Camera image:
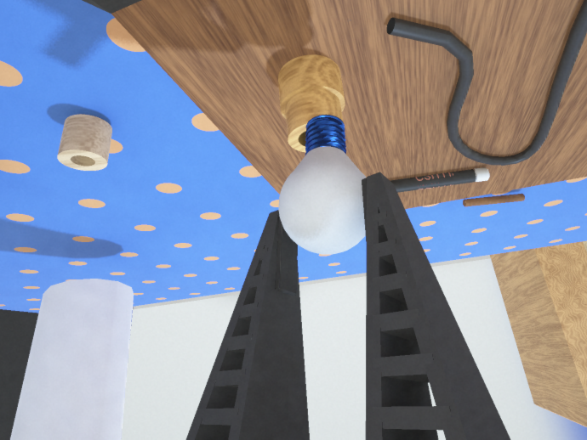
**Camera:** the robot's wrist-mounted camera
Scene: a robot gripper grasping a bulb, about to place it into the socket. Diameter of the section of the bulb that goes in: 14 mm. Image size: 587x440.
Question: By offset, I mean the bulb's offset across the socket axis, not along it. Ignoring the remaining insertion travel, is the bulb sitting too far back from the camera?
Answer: No.
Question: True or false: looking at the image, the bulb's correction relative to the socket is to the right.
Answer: False
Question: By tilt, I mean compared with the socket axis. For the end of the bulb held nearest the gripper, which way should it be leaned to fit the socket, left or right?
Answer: right
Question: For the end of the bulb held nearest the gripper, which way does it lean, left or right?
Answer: left
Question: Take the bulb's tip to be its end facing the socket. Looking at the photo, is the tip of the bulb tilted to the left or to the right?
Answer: To the right.
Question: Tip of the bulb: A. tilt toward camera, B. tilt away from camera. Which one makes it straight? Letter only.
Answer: A
